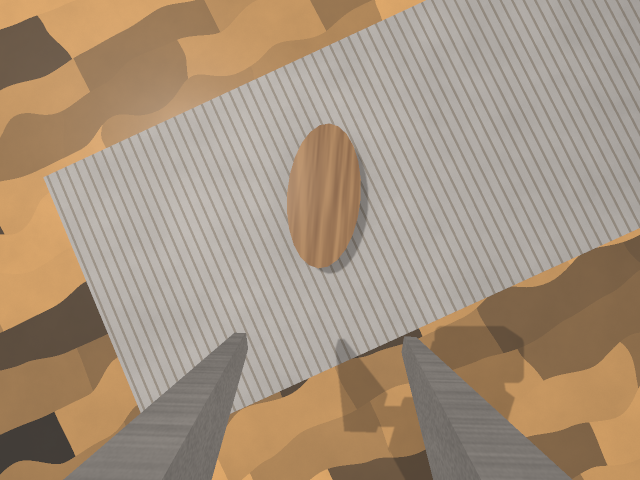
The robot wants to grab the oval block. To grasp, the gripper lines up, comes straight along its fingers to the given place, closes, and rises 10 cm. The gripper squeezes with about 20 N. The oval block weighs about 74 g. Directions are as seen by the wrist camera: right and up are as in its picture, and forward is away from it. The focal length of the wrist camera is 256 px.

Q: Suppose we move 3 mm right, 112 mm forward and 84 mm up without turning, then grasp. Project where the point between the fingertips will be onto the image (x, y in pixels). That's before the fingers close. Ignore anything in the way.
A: (325, 204)

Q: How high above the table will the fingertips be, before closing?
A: 4 mm

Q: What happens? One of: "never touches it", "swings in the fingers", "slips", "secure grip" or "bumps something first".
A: secure grip
